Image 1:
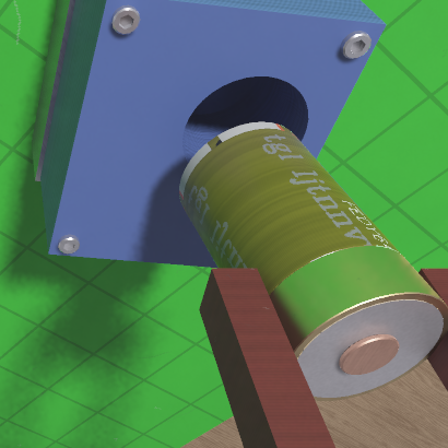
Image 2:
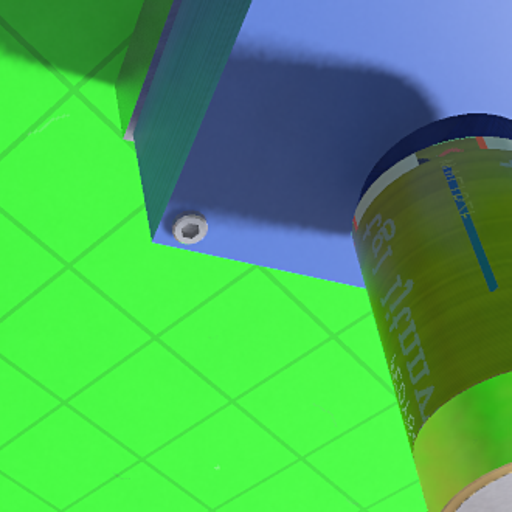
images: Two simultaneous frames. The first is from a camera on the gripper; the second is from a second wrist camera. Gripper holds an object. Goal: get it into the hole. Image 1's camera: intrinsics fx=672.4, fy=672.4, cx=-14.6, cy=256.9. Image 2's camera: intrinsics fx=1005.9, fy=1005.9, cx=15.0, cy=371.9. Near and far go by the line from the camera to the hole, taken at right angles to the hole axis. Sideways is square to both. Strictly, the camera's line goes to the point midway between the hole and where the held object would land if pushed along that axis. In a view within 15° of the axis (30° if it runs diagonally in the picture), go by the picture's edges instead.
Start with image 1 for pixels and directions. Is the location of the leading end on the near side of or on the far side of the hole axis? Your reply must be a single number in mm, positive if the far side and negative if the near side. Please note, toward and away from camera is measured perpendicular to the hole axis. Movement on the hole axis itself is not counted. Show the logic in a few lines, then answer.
Image 1: leading end at (239, 175), hole at (244, 132)
Image 2: leading end at (450, 213), hole at (450, 195)
Let g be the gap along the axis, d the offset away from image 1's camera, and s the offset to the right in image 1
s ≈ -6.0 mm
In image 1 it looks 9.4 mm out along the axis: 0.6 g + 0.8 d + 0.02 s = 9.4
In image 2 it looks 2.7 mm out along the axis: 0.63 g - 0.17 d + 0.76 s = 2.7
Solving: g = 12.3 mm, d = 2.7 mm
=> +2.7

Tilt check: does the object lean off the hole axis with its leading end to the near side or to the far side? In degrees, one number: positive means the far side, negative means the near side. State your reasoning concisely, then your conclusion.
Leading end at (239, 175)
50 mm back along its center line: (338, 312)
If it were straight, that would be at (305, 313)
The difference has a component of 12.8 px to the far side
At about 3.02 px/mm, that's 12.8 / 3.02 = 4.2 mm
Its tail end leans asin(4.2 / 50) = 5° that way, so its leading end points to the near side
=> -5

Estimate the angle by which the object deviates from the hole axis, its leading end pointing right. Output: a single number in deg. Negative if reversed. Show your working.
Leading end at (239, 175)
50 mm back along its center line: (338, 312)
If it were straight, that would be at (305, 313)
The difference has a component of 29.3 px right
At about 5.15 px/mm, that's 29.3 / 5.15 = 5.7 mm
Its tail end leans asin(5.7 / 50) = 7° that way, so its leading end points left
=> -7
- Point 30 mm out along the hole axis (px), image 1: (280, 198)
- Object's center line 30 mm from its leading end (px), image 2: (499, 343)
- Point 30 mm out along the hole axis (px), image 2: (509, 295)
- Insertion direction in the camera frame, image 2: [0.00, -0.67, 0.74]
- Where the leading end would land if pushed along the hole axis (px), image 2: (428, 176)
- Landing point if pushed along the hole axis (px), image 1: (226, 150)

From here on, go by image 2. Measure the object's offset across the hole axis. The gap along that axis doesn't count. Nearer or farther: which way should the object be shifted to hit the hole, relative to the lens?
Farther

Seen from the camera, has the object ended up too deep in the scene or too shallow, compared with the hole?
Too shallow

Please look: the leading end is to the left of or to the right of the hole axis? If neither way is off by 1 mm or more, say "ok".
Left

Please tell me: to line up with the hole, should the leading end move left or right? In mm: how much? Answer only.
Right, 1.4 mm
